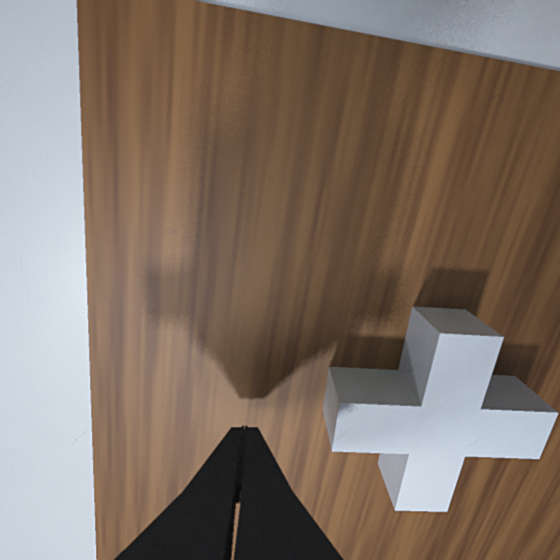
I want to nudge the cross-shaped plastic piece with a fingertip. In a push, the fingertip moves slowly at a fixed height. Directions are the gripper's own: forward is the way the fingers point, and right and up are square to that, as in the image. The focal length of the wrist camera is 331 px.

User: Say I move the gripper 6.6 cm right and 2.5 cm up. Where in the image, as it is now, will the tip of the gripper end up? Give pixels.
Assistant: (402, 383)

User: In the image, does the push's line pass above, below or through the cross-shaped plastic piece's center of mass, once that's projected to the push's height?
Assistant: Above it

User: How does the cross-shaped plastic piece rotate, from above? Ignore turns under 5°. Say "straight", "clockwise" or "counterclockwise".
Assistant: clockwise

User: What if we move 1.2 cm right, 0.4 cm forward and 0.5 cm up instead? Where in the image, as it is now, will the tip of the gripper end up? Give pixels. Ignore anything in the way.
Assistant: (271, 417)

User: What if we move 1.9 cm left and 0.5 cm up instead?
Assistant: (199, 424)
